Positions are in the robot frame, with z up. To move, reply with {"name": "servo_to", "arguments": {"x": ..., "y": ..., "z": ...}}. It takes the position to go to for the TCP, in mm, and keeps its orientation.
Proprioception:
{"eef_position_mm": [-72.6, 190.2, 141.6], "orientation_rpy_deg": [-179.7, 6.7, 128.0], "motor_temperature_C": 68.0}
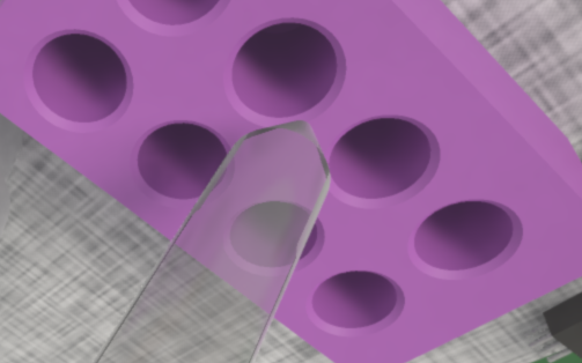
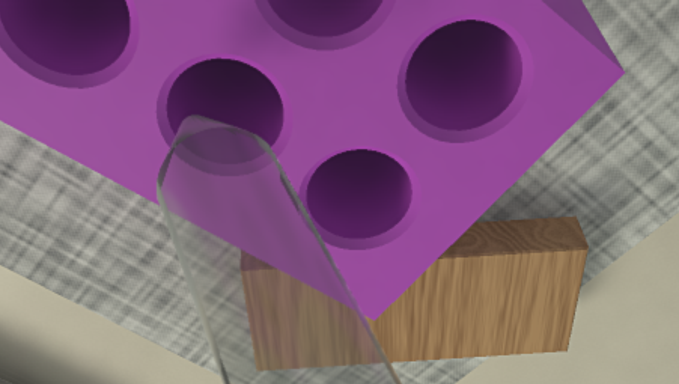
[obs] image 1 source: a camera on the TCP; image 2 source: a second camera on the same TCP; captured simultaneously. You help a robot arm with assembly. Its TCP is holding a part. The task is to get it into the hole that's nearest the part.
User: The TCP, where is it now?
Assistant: [-72.6, 190.2, 141.6]
